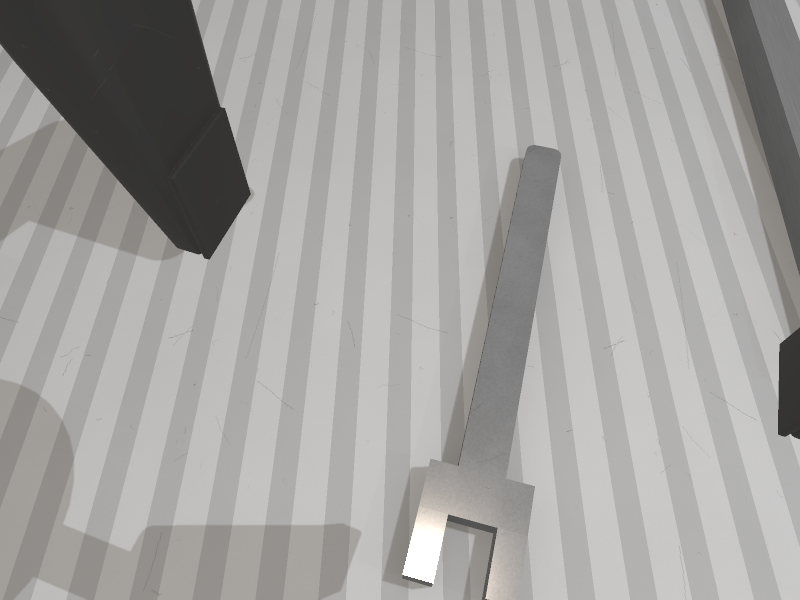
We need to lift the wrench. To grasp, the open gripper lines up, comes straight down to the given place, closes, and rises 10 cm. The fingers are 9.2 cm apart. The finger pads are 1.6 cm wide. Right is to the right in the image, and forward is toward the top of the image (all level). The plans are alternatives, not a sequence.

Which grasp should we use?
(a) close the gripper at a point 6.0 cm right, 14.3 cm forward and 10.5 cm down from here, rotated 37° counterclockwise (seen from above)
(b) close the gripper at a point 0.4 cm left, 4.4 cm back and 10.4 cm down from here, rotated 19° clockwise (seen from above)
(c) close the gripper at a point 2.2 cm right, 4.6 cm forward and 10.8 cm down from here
(c)

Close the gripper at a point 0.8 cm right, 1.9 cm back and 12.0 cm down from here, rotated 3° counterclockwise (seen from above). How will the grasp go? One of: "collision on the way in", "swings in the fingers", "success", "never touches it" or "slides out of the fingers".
collision on the way in

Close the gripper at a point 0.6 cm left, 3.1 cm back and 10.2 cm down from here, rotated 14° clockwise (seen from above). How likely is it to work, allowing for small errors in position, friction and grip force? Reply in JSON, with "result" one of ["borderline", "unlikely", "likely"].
{"result": "borderline"}

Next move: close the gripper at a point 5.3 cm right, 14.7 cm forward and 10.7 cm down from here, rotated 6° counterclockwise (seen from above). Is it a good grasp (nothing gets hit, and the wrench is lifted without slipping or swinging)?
No.

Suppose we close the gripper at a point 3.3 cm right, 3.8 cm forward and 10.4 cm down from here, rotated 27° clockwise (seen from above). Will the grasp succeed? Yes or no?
Yes

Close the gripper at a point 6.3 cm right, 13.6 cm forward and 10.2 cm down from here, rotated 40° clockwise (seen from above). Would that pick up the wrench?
No
